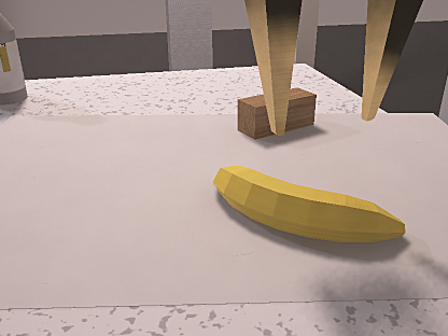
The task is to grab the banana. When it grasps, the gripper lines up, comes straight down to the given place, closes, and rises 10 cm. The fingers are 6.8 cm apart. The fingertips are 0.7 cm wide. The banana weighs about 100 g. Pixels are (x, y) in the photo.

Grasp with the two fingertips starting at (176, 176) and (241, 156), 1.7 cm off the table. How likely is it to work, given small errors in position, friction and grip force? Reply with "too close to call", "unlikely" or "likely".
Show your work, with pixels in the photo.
Way in: clear.
Between the pads: nothing. They close 0.5 cm short of it.
Answer: unlikely
